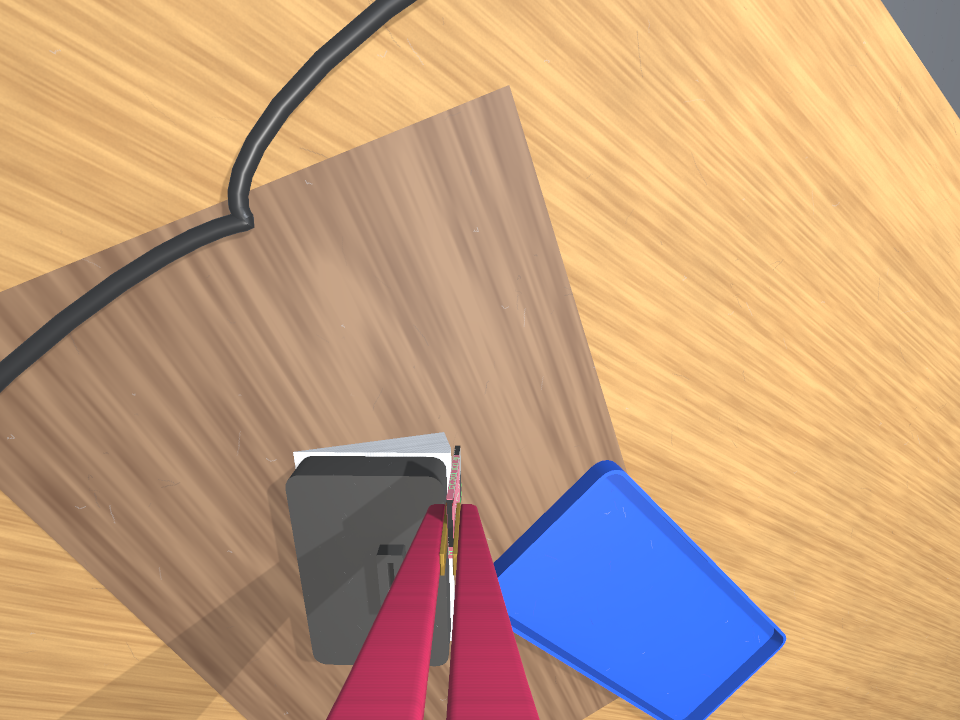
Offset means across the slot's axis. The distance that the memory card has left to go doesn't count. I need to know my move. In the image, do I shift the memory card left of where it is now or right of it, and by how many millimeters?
Left of it, 17.8 mm
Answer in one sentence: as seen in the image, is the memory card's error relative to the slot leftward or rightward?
Its error is rightward.
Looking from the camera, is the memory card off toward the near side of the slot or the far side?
Near side
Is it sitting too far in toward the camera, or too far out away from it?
Too far in toward the camera
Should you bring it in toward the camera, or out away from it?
Out away from it
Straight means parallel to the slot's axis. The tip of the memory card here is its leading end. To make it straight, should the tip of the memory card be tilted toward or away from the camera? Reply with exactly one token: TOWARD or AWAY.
AWAY
